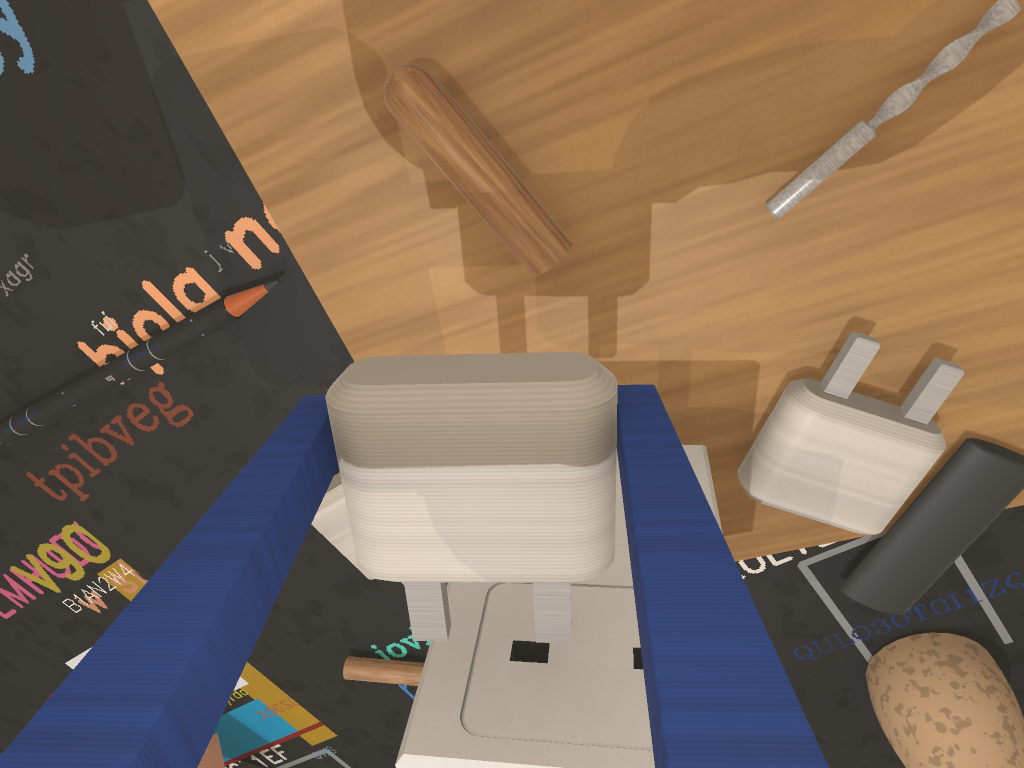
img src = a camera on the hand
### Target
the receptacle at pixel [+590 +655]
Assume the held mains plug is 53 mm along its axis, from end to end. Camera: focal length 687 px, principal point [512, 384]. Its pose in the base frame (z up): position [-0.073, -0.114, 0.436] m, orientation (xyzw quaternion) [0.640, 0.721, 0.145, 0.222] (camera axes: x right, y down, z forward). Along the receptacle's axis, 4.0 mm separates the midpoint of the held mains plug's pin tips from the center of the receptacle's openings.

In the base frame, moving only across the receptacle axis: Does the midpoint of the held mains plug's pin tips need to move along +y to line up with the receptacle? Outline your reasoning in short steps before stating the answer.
Move right ≈ 17.3 mm, along [-0.16, 0.97, -0.16]
Move farther from the camera ≈ -2.6 mm, along [0.03, -0.16, -0.99]
y: 17.3 × 0.97 + -2.6 × -0.16 = 17.2 mm
So: Yes
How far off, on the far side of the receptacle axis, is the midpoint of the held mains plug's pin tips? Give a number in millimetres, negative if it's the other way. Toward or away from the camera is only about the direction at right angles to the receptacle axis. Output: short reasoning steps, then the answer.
Leading end at [492, 635], receptacle at [590, 655]
Gap along the axis ≈ 4.0 mm
Pushed straight in, it lands at [494, 650]
Its miss has a component of 11.7 px farther from the camera
Scale that way ≈ 4.58 px/mm
Offset = 11.7 / 4.58 = 2.6 mm
So: +2.6
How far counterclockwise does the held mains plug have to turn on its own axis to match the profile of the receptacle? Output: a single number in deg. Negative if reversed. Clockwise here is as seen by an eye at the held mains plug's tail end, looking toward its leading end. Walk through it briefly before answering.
Across its leading end, its midline runs from [415, 634] to [571, 636]
Matched to the receptacle, that would run from [416, 630] to [571, 640]
So it's rolled about 4° counterclockwise
So: -4
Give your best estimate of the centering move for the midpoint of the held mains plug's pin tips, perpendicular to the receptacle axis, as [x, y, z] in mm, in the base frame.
[-2.8, 17.2, -0.3]
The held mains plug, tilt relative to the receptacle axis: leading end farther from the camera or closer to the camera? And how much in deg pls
Closer, 3°
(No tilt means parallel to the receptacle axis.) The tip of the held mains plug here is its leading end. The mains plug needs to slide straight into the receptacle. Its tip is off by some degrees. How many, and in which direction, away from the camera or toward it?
3 degrees, toward the camera.
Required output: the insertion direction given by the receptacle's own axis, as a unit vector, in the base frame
[0.99, 0.16, 0.00]
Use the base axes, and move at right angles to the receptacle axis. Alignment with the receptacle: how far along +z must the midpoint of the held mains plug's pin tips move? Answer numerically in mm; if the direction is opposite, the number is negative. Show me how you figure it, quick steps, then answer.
Move right ≈ 17.3 mm, along [-0.16, 0.97, -0.16]
Move farther from the camera ≈ -2.6 mm, along [0.03, -0.16, -0.99]
z: 17.3 × -0.16 + -2.6 × -0.99 = -0.2 mm
So: -0.2
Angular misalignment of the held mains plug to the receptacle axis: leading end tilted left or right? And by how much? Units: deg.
Left, 1°
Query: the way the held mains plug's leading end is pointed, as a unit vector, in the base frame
[0.99, 0.14, 0.06]
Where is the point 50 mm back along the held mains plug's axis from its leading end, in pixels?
[471, 387]
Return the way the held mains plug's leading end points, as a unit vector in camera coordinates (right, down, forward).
[0.05, 0.90, 0.44]
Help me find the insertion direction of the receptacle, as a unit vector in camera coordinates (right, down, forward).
[0.08, 0.87, 0.49]
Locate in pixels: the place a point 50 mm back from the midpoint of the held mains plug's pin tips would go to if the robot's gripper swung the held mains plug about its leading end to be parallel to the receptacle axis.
[462, 397]
